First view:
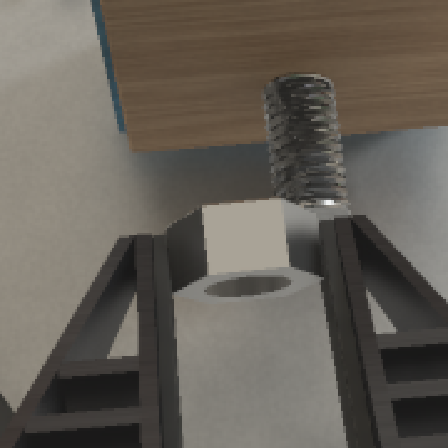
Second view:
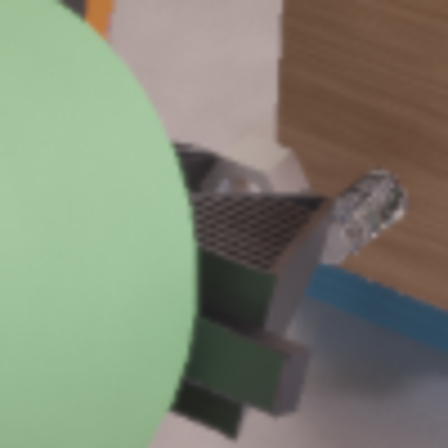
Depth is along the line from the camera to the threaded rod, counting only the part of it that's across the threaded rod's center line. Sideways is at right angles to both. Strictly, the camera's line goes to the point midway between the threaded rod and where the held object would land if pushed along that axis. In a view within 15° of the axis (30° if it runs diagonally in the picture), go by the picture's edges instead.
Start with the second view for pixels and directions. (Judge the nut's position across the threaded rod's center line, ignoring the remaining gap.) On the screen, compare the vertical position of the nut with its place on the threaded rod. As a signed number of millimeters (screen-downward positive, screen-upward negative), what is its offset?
-11.1 mm

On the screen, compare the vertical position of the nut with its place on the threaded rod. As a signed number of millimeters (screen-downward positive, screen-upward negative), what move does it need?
+11.1 mm

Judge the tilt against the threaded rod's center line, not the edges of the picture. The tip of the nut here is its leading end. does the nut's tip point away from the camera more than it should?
no

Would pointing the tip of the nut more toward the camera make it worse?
Yes

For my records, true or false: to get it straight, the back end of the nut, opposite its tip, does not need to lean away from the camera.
True

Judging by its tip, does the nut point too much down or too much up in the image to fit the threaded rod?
up

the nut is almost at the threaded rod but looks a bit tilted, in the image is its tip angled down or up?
its tip is angled up.
